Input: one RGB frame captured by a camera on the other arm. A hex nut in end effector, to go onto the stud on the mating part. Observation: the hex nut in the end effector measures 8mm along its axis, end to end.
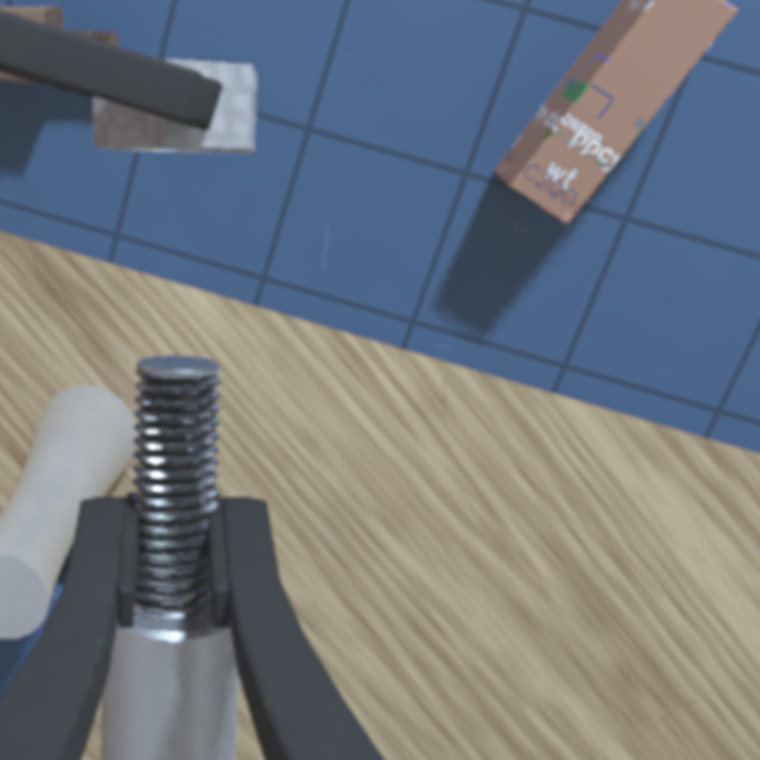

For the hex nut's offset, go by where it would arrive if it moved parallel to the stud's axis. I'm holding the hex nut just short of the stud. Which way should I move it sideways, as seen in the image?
Right.
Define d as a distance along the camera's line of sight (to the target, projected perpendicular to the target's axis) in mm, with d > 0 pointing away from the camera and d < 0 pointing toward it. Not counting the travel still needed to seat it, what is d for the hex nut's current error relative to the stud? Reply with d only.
-4.2
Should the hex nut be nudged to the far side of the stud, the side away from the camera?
Yes
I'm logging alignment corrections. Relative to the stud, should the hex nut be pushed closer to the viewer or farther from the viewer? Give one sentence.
It should be pushed farther from the viewer.
